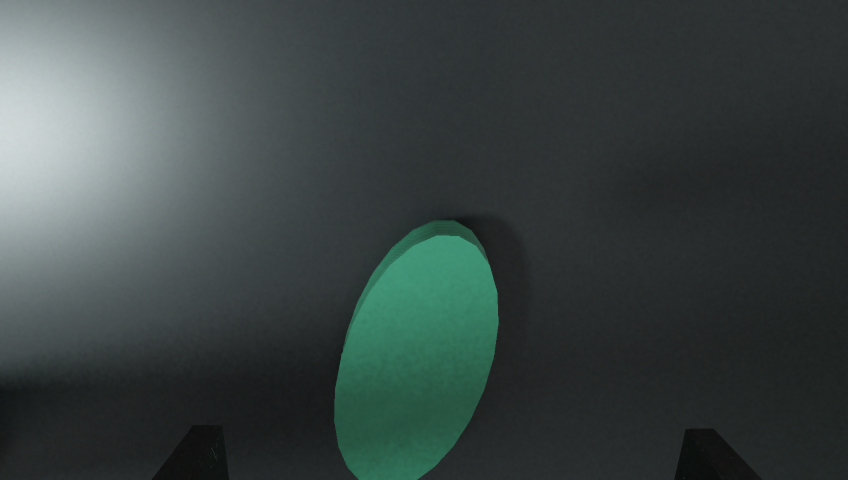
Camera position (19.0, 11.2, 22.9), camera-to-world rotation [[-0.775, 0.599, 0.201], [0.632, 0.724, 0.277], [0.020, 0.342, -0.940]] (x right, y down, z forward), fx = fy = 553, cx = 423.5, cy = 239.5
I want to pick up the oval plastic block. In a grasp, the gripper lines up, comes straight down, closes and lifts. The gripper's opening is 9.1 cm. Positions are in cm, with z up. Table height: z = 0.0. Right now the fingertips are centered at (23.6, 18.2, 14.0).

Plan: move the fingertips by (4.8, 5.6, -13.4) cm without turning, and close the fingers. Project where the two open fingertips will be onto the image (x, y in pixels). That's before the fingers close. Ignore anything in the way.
(331, 386) and (522, 388)

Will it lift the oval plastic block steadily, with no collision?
Yes
